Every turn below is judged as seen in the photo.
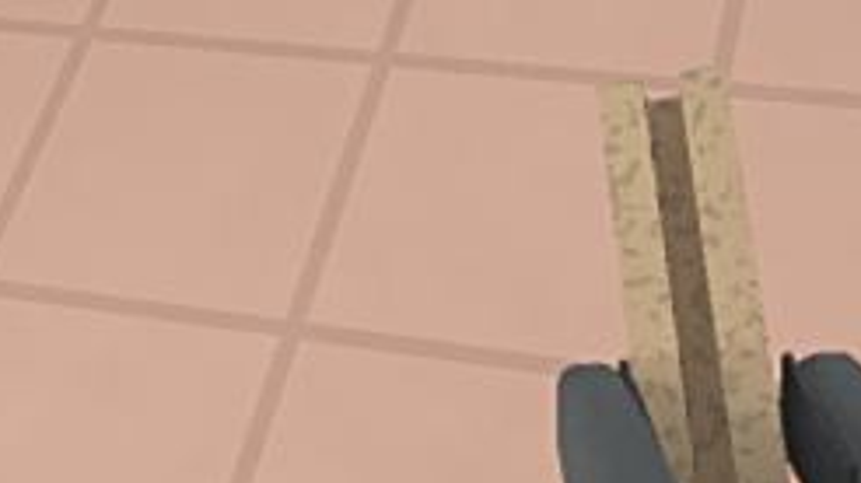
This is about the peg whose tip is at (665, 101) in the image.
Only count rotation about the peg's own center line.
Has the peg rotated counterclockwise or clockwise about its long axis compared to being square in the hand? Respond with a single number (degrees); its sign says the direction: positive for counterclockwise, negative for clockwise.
15.5

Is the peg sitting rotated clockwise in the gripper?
no
